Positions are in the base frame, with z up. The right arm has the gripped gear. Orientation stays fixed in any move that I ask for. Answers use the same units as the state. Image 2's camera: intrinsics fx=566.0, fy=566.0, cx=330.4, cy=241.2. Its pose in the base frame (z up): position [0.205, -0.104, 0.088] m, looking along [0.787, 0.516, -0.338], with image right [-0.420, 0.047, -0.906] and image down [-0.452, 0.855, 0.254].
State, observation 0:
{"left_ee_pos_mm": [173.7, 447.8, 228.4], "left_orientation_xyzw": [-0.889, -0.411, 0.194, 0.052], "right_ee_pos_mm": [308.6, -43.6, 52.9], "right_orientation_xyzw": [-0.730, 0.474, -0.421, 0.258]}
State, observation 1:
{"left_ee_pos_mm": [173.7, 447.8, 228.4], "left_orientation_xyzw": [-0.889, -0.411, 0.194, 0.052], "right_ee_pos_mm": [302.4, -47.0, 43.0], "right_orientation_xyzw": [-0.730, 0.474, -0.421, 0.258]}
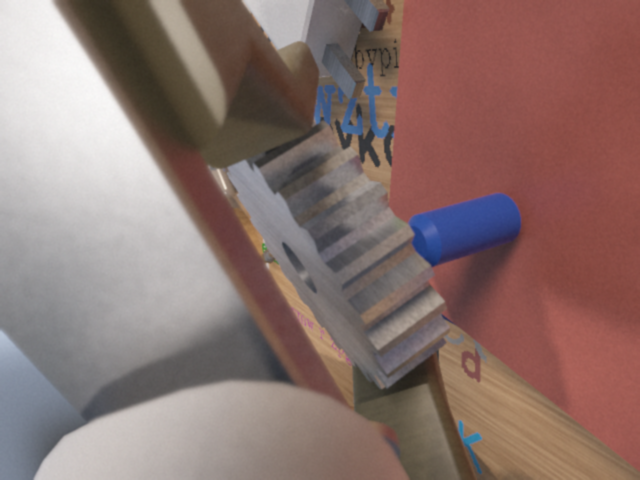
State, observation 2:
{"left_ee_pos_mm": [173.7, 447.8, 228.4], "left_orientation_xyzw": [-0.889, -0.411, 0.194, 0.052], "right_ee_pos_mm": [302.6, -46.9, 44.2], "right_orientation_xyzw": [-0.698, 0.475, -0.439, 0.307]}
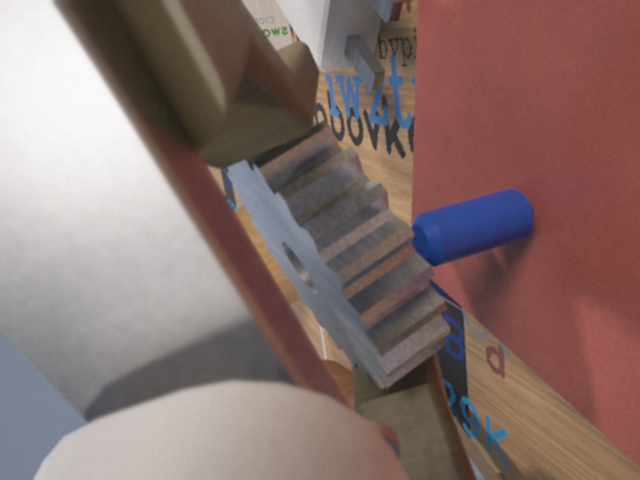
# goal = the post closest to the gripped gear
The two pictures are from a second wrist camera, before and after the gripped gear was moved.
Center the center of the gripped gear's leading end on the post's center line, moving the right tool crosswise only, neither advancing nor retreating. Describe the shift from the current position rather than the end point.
[-3.7, 4.5, 0.0]

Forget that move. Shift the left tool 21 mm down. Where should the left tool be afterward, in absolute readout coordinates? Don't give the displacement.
[173.7, 447.8, 207.4]

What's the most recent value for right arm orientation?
[-0.698, 0.475, -0.439, 0.307]
